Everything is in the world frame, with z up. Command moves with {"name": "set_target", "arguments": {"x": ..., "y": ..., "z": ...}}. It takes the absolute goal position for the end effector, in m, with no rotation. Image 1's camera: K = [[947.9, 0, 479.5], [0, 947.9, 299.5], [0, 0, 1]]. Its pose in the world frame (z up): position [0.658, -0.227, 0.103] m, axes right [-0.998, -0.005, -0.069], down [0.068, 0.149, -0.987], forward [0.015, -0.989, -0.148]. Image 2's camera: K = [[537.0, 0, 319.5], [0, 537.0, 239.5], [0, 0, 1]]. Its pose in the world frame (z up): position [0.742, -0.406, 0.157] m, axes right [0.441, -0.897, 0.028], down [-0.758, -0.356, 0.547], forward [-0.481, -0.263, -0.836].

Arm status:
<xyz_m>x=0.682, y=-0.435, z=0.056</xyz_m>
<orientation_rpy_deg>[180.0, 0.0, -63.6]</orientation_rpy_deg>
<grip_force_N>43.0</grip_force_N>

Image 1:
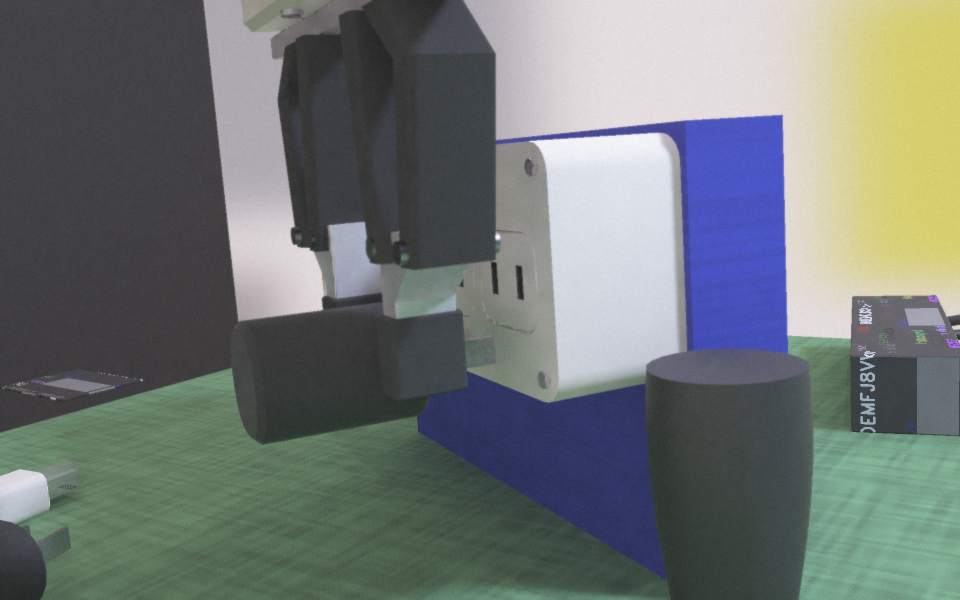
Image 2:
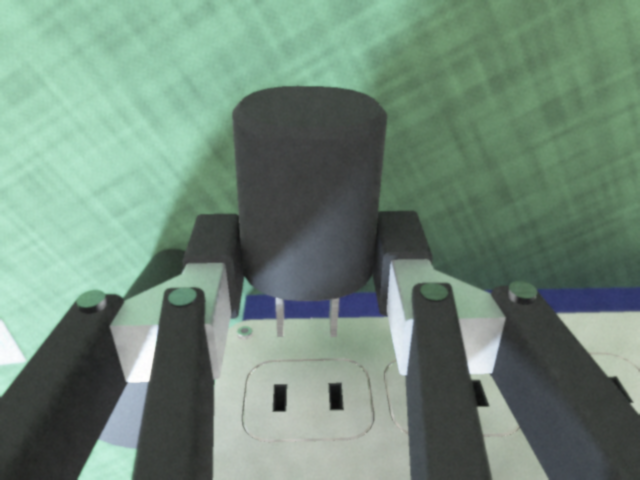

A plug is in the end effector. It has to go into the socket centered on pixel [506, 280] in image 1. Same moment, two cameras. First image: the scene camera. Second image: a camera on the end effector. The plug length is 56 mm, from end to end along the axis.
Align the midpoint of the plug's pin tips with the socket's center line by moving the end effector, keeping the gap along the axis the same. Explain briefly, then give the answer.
Now at x=0.682, y=-0.435, z=0.056
Move by x=0.000, y=0.000, z=0.014
x: 0.682 + 0.000 = 0.682
y: -0.435 + 0.000 = -0.435
z: 0.056 + 0.014 = 0.070
Answer: {"name": "set_target", "arguments": {"x": 0.682, "y": -0.435, "z": 0.070}}
